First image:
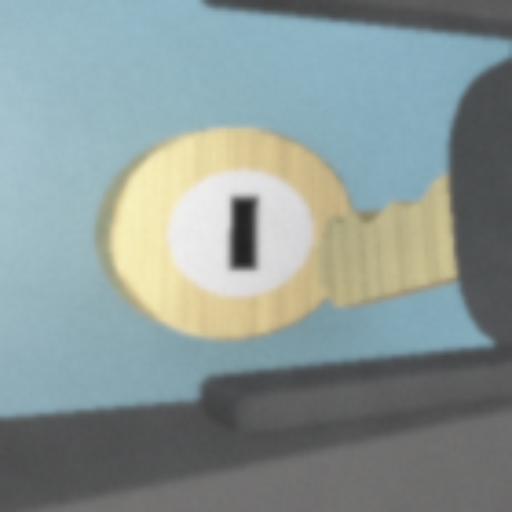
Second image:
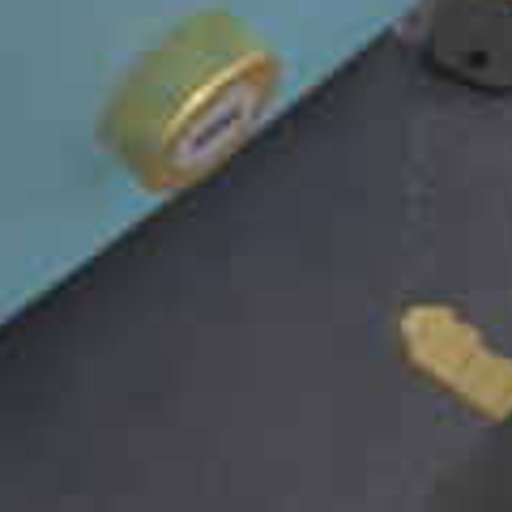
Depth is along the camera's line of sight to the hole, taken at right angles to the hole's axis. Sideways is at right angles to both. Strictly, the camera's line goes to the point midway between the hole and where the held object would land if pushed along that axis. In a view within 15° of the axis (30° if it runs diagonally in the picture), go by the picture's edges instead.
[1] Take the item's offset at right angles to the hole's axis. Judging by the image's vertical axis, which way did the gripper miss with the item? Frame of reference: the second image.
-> Down
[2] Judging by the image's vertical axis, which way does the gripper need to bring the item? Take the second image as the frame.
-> Up
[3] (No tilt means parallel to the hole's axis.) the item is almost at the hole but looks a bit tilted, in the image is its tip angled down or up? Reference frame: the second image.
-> its tip is angled down.
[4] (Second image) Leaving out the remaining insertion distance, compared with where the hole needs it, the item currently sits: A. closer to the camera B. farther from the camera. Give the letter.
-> A
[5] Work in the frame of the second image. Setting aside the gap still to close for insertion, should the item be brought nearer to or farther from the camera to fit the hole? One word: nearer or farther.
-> farther
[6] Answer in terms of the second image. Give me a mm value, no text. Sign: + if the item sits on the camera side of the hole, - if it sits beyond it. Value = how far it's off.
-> 2.5
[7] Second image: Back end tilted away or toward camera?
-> away
